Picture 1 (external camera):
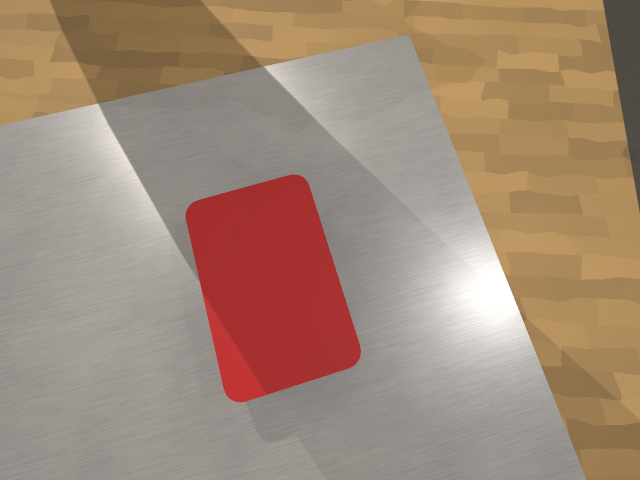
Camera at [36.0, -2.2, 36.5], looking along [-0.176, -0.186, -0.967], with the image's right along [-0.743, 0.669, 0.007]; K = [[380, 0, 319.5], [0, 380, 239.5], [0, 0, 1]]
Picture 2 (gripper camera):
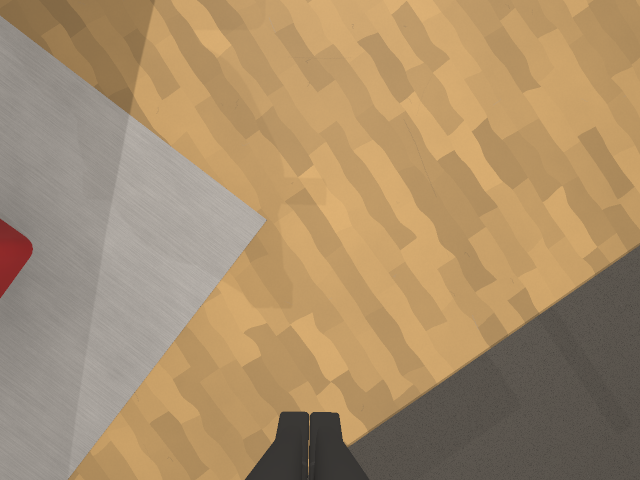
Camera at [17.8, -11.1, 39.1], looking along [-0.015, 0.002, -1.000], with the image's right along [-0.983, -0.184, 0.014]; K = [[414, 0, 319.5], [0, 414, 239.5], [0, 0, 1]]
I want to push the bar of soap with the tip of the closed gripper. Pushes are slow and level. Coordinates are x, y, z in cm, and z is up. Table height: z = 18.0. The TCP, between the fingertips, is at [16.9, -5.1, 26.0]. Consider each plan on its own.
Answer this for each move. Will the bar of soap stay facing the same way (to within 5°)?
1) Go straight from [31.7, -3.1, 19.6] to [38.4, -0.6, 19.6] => No.
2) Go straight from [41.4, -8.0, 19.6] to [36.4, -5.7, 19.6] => Yes.
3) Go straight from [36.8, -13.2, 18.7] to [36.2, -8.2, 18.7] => Yes.
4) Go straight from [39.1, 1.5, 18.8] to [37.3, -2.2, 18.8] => Yes.
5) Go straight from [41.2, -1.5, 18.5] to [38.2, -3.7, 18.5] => Yes.
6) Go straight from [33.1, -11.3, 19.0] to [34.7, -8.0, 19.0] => Yes.
